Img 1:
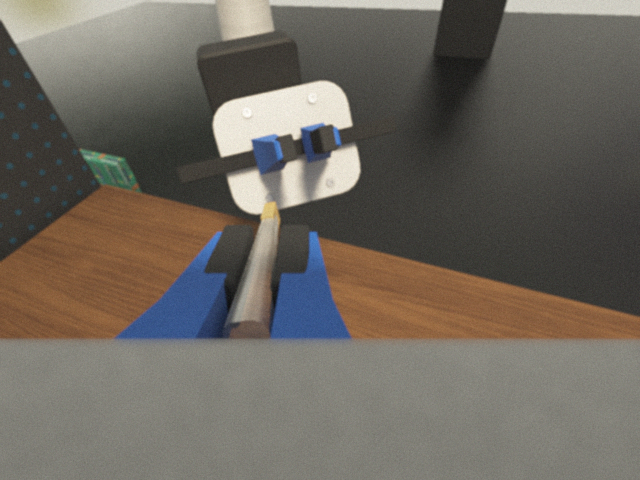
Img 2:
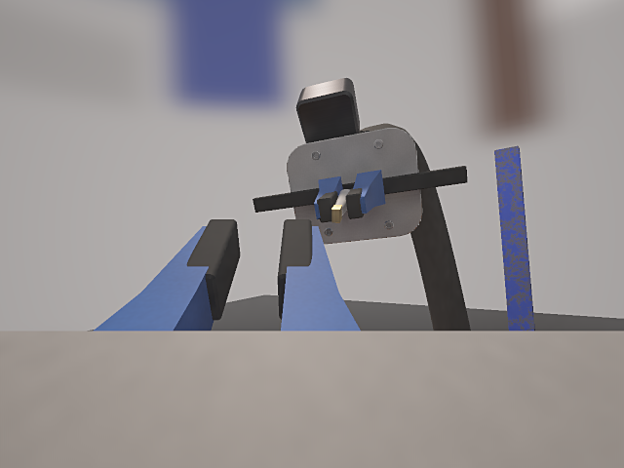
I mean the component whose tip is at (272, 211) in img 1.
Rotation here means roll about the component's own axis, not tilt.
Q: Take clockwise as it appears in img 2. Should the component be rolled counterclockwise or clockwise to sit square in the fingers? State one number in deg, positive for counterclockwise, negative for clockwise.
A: 9.4

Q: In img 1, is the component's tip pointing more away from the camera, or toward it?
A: Away

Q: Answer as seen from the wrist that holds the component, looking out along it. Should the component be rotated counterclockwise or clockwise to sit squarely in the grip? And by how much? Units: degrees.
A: Clockwise, 9.4°

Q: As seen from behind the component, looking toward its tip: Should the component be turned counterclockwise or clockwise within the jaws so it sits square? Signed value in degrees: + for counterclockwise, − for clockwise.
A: -9.4
